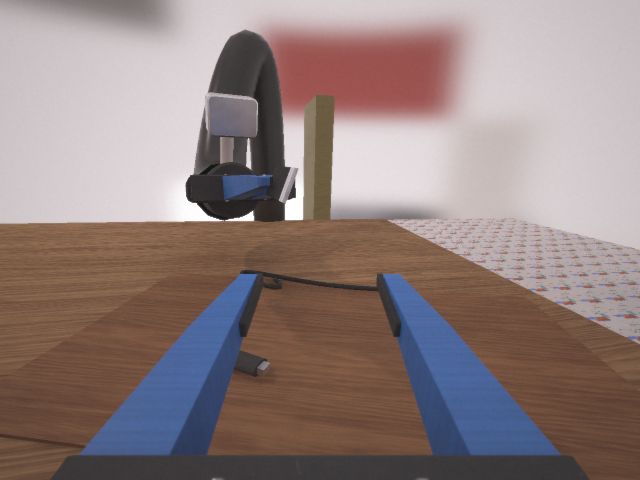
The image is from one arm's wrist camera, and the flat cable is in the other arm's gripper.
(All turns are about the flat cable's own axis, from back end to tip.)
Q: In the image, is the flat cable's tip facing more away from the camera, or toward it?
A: toward

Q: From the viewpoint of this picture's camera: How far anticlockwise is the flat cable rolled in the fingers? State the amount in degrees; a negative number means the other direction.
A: -21

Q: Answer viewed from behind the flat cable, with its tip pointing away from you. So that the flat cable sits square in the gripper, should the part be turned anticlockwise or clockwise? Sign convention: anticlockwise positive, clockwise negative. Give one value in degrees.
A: -21
